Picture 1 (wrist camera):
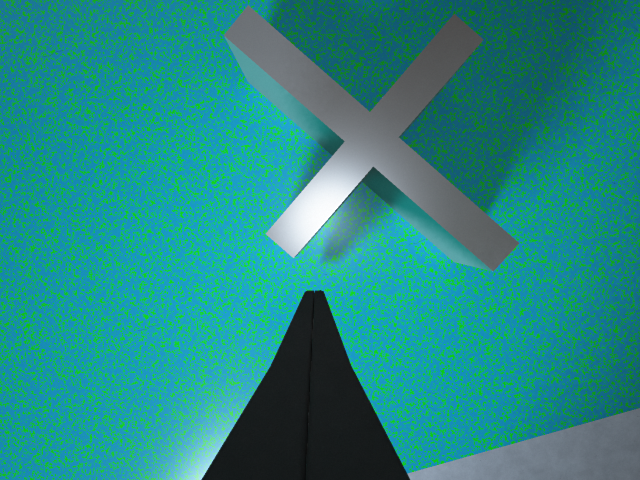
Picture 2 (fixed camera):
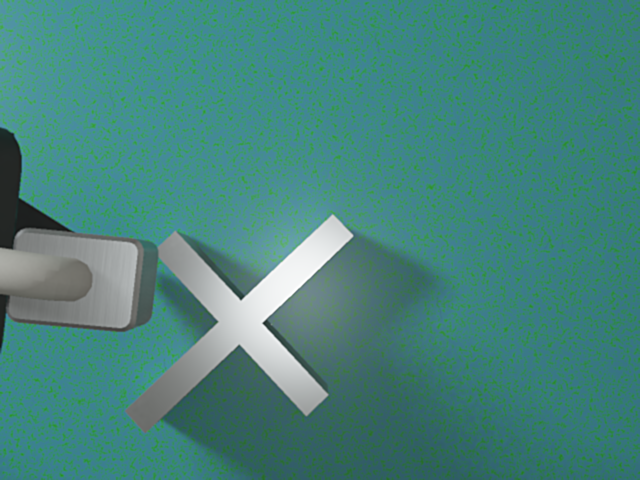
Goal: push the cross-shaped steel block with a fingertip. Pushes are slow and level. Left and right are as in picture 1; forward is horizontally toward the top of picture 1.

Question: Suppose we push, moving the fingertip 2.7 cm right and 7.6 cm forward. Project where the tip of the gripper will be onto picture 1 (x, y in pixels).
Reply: (368, 141)

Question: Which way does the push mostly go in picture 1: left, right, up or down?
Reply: up

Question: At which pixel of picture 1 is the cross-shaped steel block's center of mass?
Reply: (365, 151)

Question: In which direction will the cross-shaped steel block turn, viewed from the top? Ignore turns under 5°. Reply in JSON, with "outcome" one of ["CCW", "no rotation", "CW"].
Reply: {"outcome": "no rotation"}

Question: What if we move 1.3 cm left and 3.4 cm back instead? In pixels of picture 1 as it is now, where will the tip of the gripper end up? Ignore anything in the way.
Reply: (289, 358)

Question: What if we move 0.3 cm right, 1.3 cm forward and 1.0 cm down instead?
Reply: (320, 265)

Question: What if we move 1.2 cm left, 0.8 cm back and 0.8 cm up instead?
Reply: (289, 315)

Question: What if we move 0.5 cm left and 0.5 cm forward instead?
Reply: (304, 283)
